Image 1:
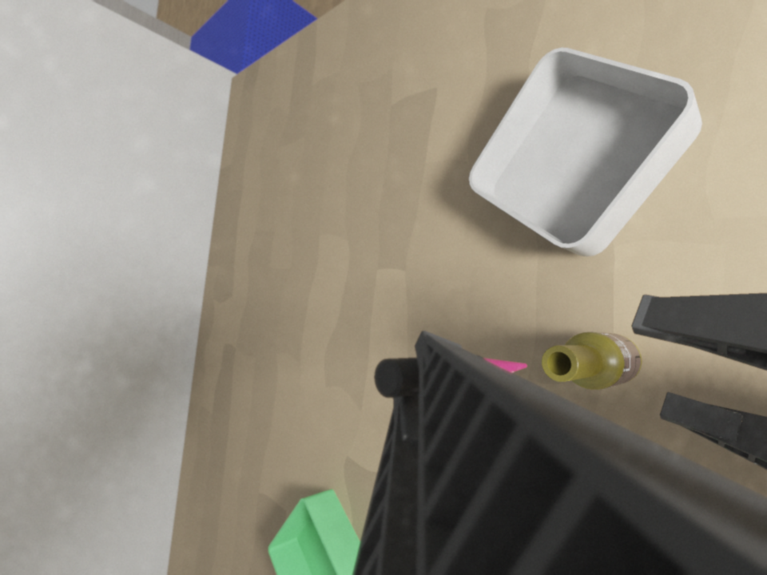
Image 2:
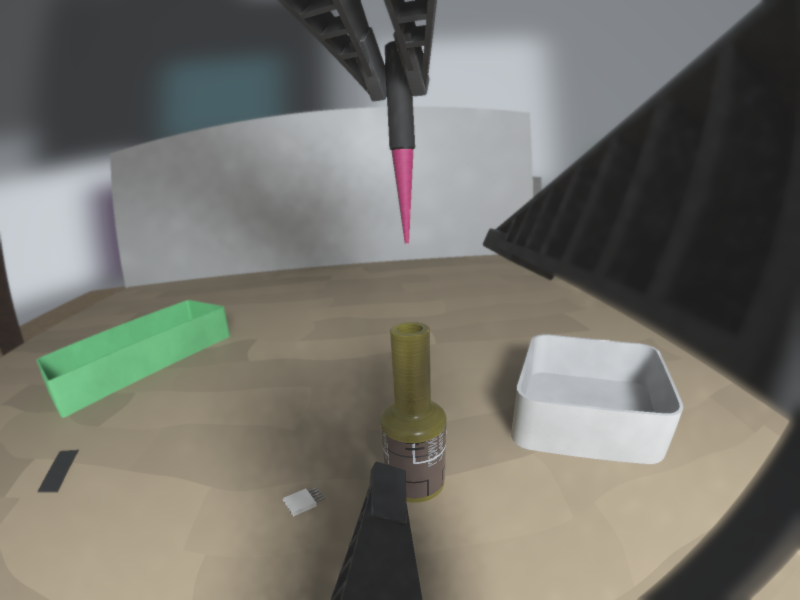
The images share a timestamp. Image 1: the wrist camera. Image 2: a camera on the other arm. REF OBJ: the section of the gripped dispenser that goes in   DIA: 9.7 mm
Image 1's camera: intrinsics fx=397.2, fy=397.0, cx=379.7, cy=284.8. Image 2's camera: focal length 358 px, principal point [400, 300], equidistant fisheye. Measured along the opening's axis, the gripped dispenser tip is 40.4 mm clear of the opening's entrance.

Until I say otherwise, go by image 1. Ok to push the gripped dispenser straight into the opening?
Yes. It's lined up and straight, so guide it straight in.
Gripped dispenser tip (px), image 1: [524, 365]
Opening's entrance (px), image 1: [559, 363]
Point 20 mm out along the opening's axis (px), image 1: [544, 365]
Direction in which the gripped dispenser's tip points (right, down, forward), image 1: [0.69, 0.10, 0.71]
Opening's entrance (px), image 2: [409, 328]
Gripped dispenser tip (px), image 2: [406, 243]
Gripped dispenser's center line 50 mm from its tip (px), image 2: [401, 131]
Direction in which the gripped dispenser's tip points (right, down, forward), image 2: [0.05, 0.96, 0.29]
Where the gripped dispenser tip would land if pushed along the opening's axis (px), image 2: [410, 328]
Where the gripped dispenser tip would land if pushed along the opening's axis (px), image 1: [558, 362]
